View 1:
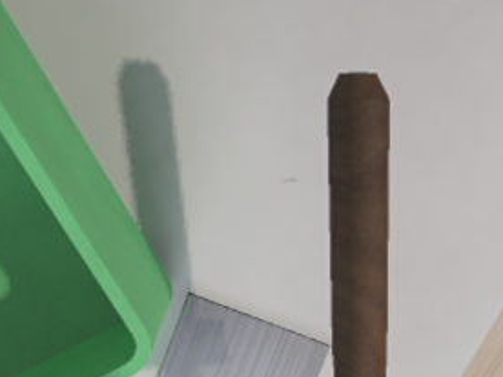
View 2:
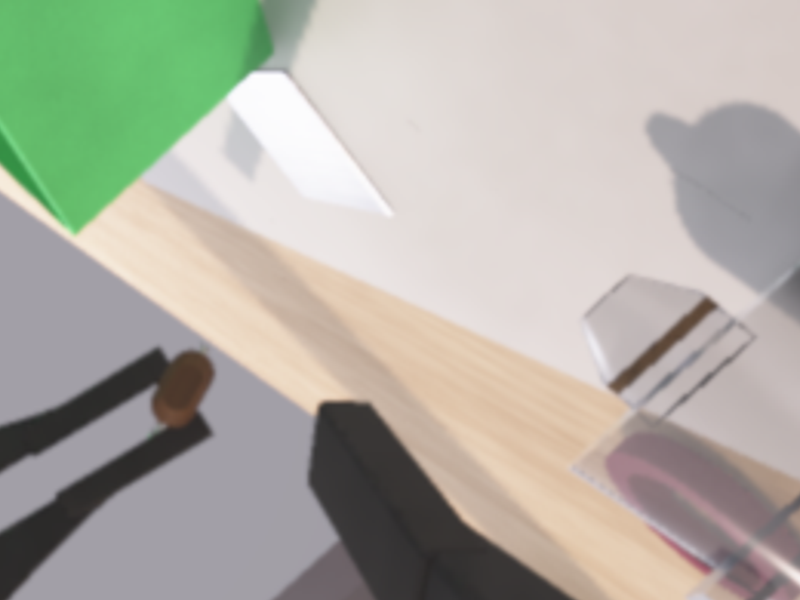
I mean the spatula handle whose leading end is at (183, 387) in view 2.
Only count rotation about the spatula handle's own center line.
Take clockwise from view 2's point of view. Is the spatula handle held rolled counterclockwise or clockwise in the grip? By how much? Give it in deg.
Counterclockwise, 29°
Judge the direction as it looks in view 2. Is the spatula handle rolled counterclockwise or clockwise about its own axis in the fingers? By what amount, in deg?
Counterclockwise, 29°
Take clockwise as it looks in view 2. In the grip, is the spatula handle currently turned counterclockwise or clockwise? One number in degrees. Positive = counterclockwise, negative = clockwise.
29
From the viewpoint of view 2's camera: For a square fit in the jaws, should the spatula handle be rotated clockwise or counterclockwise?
Clockwise
